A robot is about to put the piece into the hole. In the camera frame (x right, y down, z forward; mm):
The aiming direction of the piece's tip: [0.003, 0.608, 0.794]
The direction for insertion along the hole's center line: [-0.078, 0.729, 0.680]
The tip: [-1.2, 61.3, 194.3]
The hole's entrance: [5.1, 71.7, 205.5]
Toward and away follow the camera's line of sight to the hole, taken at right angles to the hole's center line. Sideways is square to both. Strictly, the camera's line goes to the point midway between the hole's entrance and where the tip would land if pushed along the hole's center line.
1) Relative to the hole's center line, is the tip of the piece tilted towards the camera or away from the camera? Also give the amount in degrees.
10 degrees away
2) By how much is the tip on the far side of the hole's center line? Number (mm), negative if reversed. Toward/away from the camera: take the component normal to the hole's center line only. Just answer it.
-2.2
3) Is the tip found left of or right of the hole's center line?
Left
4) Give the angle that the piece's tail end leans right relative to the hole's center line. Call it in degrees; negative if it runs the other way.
-3
